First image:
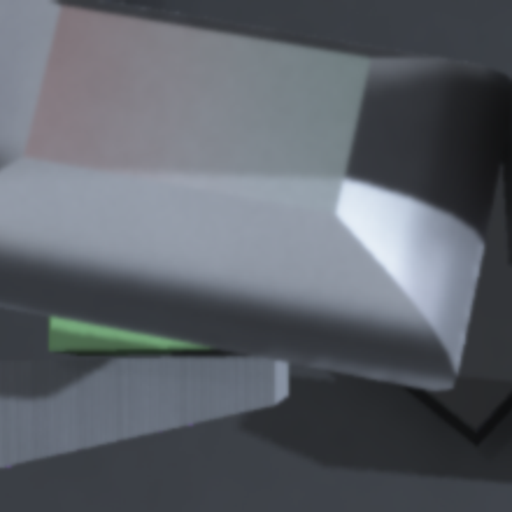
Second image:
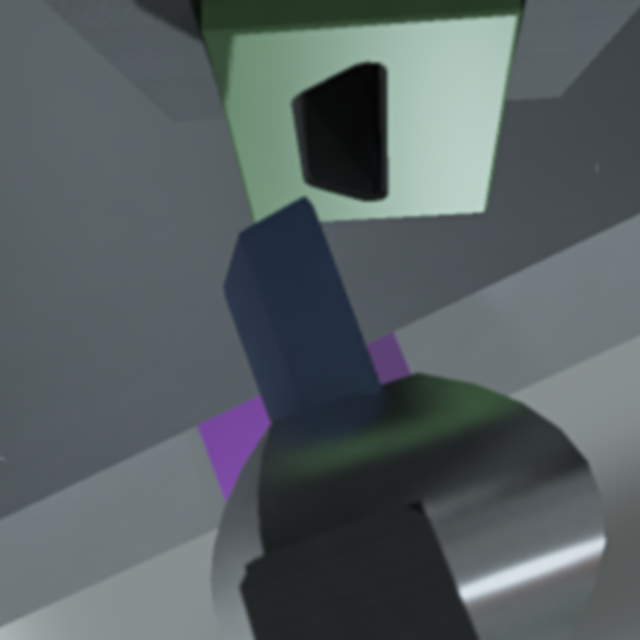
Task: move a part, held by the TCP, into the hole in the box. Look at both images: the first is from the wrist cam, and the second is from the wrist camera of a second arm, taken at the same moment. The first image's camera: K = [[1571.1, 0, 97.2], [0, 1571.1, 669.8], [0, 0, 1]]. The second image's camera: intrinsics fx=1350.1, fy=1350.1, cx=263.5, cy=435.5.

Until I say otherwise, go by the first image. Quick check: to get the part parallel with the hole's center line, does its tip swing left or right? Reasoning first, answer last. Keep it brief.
Tip at [204, 319]
50 mm back along its center line: [196, 120]
If it were straight, that would be at [131, 289]
The difference has a component of 59.8 px right
At about 10.66 px/mm, that's 59.8 / 10.66 = 5.6 mm
Its back end leans asin(5.6 / 50) = 6° that way, so its tip points left
Answer: Right
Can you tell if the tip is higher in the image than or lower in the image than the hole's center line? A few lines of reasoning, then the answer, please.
Tip at [204, 319], hole at [233, 248]
Gap along the axis ≈ 13.6 mm
Pushed straight in, it lands at [218, 325]
Its miss has a component of 75.9 px toward the bottom of the picture
Scale that way ≈ 7.81 px/mm
Offset = 75.9 / 7.81 = 9.7 mm
Answer: Lower
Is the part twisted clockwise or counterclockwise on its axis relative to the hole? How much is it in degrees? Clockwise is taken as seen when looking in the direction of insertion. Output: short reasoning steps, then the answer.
Across its tip, its midline runs from [86, 296] to [325, 342]
Matched to the hole, that would run from [82, 319] to [327, 319]
So it's rolled about 11° clockwise
Answer: 11 degrees clockwise
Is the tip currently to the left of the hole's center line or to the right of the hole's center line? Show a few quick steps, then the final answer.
Tip at [204, 319], hole at [233, 248]
Gap along the axis ≈ 13.6 mm
Pushed straight in, it lands at [218, 325]
Its miss has a component of 14.3 px left
Scale that way ≈ 7.57 px/mm
Offset = 14.3 / 7.57 = 1.9 mm
Answer: Left
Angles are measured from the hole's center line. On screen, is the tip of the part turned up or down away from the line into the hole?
down
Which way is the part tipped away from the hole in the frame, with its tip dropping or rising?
dropping
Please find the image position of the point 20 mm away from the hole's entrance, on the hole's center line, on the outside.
[213, 232]
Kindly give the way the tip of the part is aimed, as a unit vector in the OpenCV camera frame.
[0.08, 0.15, 0.99]
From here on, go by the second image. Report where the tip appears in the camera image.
[258, 252]
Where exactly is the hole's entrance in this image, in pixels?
[342, 141]
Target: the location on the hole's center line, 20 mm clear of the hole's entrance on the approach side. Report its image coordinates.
[349, 309]
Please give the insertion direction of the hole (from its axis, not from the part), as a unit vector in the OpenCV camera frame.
[-0.02, -0.97, 0.23]
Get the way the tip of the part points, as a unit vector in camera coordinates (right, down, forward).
[-0.34, -0.93, 0.13]
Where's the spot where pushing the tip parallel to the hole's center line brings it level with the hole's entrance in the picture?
[255, 139]
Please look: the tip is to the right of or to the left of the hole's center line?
Left
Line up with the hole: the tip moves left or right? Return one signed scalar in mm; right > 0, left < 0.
+9.8
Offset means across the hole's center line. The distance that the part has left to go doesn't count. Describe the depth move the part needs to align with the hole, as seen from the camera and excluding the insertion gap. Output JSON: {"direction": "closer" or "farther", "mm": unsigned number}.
{"direction": "farther", "mm": 1.5}
